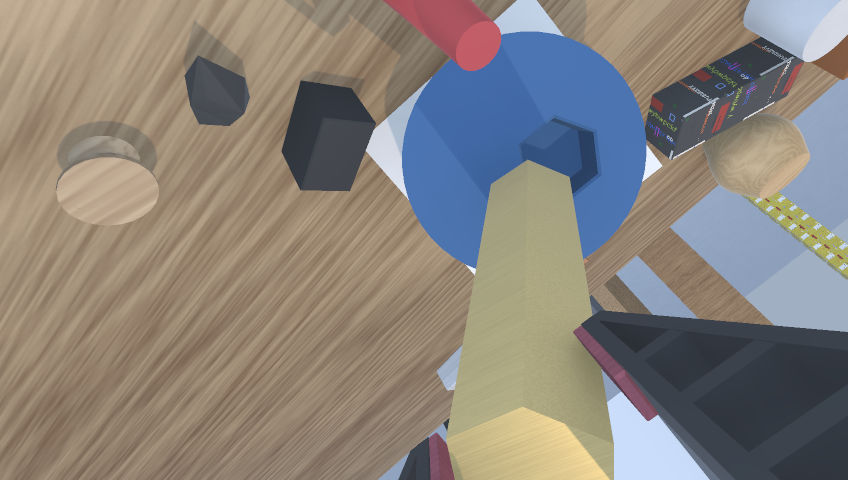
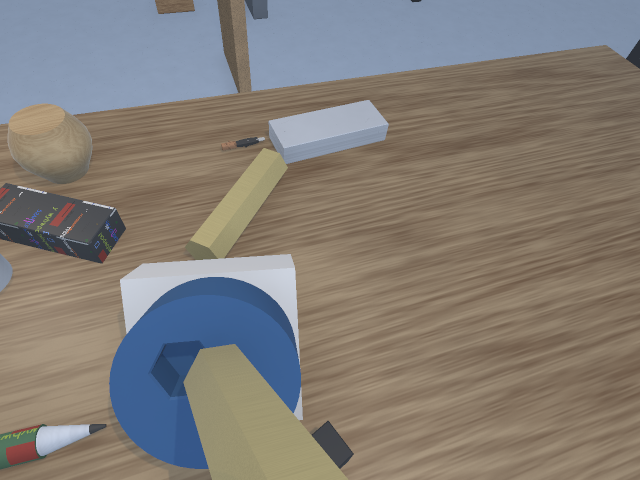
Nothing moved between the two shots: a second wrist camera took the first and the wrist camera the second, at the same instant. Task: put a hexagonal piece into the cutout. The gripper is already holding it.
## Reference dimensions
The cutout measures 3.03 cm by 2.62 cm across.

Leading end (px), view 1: (531, 200)
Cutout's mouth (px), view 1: (560, 160)
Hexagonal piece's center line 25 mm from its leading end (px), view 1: (531, 235)
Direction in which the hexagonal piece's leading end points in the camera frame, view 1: [0.18, -0.48, 0.86]
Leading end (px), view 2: (219, 375)
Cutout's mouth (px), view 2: (184, 370)
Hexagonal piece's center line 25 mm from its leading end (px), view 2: (231, 397)
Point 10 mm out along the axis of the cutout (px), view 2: (179, 381)
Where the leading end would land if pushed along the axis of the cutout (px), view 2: (222, 362)
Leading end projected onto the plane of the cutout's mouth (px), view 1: (525, 195)
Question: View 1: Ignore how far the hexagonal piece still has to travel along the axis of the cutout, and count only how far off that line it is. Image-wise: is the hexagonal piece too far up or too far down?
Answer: Too far down
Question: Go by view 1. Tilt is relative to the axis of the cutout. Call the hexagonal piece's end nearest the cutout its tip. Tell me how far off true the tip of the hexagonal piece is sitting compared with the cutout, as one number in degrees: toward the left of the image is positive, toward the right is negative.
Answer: -9°
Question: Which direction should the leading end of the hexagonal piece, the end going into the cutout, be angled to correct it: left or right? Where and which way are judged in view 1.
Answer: left
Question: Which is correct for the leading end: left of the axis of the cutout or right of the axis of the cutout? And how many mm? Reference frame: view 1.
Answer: 12 mm left
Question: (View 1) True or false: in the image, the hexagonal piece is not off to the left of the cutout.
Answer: False
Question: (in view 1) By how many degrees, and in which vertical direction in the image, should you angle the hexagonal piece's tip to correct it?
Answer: 16° down
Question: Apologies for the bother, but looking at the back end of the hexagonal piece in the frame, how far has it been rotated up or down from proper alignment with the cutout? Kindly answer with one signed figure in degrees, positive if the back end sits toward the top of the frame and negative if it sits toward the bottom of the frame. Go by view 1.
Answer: -16°
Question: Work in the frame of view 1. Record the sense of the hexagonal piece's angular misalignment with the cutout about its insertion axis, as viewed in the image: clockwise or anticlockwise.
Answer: clockwise
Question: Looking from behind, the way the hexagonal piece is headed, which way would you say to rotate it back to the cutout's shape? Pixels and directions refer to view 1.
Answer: Counterclockwise.
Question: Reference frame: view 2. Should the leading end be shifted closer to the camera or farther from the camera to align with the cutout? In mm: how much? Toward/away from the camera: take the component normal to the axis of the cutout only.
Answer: 8 mm farther
